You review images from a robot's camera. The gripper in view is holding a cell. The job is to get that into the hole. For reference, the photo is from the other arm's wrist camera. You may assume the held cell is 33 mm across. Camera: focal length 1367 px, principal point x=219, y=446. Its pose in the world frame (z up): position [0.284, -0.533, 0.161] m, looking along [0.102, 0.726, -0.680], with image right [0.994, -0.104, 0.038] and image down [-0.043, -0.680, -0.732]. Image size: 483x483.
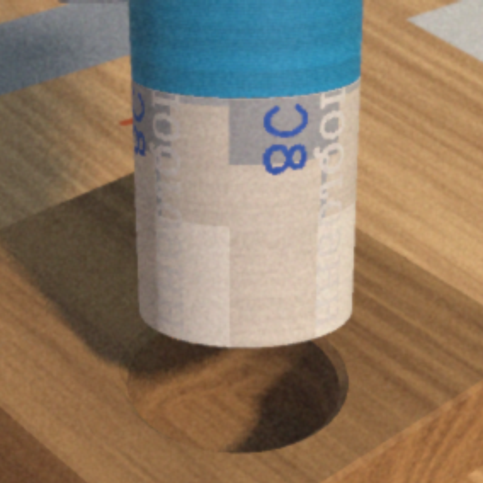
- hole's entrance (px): x=233, y=374
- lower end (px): x=245, y=309
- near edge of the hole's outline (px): x=229, y=446
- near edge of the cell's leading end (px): x=241, y=349
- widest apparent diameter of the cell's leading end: 211 px
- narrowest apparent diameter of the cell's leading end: 75 px
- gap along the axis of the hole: 13.3 mm
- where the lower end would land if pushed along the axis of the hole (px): x=241, y=374
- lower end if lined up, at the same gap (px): x=237, y=309
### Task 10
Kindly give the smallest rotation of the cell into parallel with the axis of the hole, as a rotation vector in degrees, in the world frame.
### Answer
[17, 1, 0]
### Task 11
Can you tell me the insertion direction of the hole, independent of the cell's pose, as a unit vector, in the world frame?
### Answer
[0.00, 0.00, -1.00]
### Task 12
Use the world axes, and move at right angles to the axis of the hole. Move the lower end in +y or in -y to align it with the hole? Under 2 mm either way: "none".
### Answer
none
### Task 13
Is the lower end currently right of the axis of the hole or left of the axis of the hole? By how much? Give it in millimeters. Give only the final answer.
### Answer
right, 1.2 mm
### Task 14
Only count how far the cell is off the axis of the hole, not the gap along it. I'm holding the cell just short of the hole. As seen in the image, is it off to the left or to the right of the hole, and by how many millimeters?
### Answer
To the right, 1.2 mm
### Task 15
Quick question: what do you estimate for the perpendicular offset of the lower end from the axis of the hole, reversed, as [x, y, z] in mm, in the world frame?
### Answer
[-1.2, 0.1, 0.0]
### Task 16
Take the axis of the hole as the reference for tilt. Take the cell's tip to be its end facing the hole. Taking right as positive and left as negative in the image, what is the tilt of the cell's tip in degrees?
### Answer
3°
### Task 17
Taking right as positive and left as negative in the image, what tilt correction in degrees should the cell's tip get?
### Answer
-3°
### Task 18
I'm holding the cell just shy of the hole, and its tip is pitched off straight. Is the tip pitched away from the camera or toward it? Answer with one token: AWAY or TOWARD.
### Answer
TOWARD
